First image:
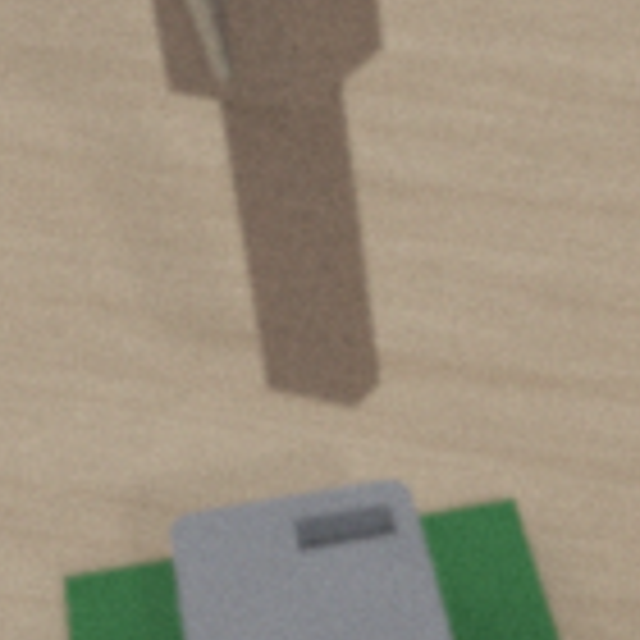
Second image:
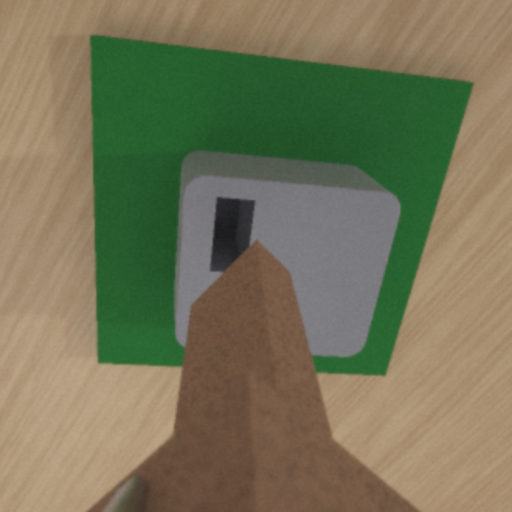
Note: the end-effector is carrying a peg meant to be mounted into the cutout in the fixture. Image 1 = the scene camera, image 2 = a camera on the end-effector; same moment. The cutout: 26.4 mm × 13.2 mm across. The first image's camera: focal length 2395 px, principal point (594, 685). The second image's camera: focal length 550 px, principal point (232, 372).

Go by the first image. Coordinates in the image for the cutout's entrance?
(344, 526)
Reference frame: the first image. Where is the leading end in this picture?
(324, 386)
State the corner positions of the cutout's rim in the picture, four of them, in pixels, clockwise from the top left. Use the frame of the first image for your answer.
(292, 520), (389, 503), (397, 533), (299, 551)
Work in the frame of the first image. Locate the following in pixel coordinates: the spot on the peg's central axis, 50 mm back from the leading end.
(297, 210)
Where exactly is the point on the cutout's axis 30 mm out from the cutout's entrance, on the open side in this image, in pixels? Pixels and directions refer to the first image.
(331, 438)
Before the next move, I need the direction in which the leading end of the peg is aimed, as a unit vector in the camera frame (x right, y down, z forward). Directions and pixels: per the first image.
[0.06, 0.78, 0.63]
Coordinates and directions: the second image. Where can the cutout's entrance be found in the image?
(231, 236)
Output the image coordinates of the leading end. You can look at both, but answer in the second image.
(239, 288)
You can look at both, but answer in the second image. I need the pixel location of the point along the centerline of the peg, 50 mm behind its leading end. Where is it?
(243, 385)
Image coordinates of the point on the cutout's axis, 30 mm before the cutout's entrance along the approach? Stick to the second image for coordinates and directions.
(241, 268)
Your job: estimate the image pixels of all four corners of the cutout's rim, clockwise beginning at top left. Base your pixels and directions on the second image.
(216, 196), (255, 200), (245, 273), (209, 271)
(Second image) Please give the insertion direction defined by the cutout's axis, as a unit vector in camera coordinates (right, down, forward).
[-0.10, -0.53, 0.84]
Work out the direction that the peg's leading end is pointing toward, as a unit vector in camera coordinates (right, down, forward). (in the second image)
[-0.01, -0.52, 0.85]
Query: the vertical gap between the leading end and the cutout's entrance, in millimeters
45.3 mm
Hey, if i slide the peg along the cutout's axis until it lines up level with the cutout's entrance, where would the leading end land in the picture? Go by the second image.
(225, 236)
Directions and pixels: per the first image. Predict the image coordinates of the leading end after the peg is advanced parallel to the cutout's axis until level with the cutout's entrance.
(344, 521)
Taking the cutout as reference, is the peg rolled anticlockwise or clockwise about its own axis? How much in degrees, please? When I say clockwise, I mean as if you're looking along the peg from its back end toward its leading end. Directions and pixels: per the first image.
Clockwise, 38°
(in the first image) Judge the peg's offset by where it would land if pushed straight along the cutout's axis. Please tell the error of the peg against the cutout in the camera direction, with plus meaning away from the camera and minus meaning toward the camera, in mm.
+2.1 mm
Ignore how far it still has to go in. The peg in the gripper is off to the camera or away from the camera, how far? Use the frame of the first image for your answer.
Away from the camera, 2.1 mm.
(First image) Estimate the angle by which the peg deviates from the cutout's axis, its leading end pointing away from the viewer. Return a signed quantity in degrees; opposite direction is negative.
-5
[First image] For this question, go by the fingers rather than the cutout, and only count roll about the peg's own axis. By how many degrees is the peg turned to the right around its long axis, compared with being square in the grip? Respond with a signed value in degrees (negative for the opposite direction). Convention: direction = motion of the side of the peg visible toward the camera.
0
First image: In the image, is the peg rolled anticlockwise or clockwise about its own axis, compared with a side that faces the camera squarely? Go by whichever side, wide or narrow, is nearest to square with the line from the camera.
Clockwise
